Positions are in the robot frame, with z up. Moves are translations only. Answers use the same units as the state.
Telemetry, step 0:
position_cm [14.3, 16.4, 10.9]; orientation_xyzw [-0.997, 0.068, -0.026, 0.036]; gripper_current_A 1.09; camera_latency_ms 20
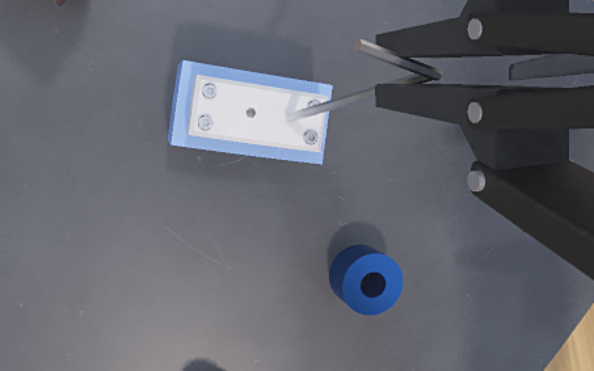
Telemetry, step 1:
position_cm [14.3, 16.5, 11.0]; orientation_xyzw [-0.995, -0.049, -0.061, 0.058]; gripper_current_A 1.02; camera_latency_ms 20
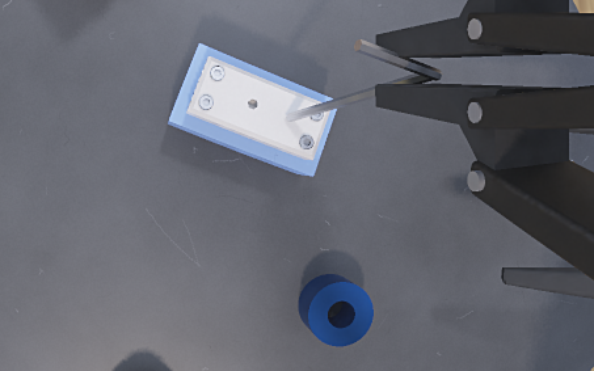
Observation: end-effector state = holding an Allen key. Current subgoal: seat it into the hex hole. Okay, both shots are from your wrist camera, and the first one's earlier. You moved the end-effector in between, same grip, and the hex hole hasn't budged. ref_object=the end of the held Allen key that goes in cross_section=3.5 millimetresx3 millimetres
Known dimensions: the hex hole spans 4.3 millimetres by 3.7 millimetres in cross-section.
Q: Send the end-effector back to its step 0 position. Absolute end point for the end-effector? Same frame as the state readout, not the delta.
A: [14.3, 16.4, 10.9]
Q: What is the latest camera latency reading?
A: 20 ms
